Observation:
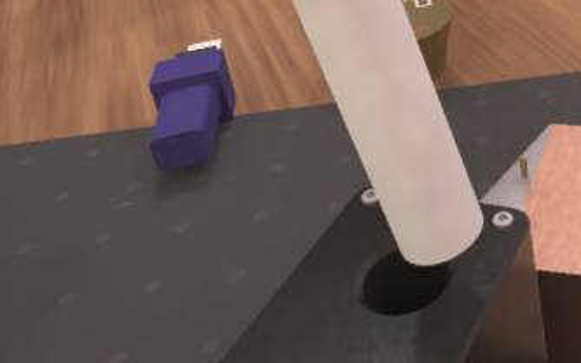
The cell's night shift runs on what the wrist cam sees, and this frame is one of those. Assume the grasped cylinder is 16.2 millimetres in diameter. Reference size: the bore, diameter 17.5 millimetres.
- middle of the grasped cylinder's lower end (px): (442, 232)
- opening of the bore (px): (405, 274)
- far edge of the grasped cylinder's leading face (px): (436, 207)
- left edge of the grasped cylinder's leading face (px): (400, 249)
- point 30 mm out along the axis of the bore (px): (379, 151)
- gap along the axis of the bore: 13.0 mm
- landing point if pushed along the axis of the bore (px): (451, 284)
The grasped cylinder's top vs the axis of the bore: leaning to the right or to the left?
left
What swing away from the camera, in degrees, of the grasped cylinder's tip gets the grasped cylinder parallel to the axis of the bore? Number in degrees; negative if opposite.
+5
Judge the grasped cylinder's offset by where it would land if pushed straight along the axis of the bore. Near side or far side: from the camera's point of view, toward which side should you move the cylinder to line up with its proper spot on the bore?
Far side
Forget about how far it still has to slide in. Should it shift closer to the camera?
No
